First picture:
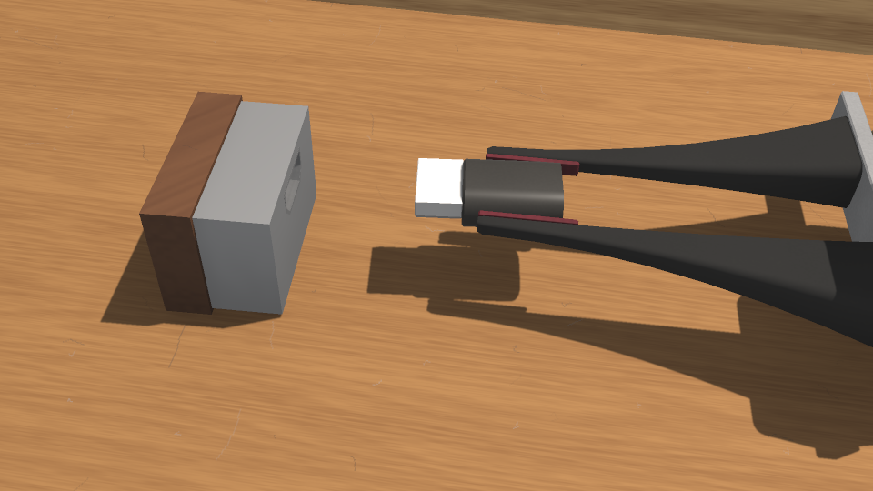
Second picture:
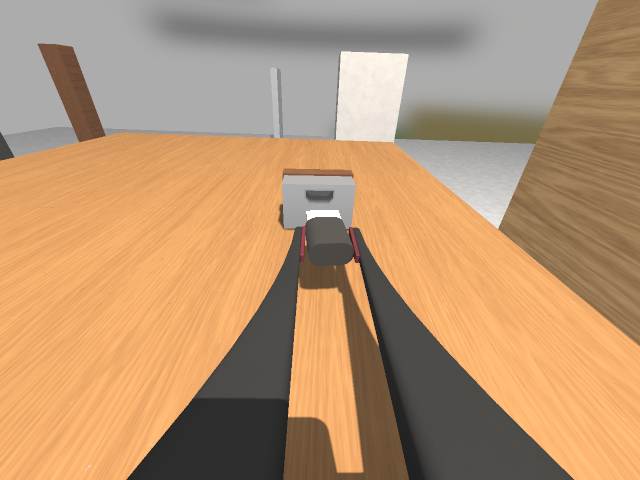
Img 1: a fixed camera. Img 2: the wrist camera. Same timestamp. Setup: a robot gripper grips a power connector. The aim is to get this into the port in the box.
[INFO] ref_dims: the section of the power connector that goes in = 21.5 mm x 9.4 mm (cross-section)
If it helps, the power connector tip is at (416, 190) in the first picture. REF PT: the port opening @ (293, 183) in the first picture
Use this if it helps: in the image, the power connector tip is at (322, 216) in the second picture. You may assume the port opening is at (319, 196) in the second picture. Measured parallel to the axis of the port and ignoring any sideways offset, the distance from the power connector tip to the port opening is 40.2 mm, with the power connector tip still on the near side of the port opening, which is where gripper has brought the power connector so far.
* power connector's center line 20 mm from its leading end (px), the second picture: (325, 230)
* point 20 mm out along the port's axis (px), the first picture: (354, 188)
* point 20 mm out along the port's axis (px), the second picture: (320, 206)
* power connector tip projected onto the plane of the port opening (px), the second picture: (319, 195)
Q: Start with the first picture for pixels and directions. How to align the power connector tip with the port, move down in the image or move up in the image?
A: down
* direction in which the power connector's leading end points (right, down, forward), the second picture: [-0.10, -0.51, 0.85]
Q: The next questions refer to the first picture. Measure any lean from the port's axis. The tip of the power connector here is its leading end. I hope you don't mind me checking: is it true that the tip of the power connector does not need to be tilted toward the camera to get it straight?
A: Yes
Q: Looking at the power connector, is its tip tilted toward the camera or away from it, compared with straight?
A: toward
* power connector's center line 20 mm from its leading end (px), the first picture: (478, 192)
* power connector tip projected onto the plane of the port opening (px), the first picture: (293, 180)
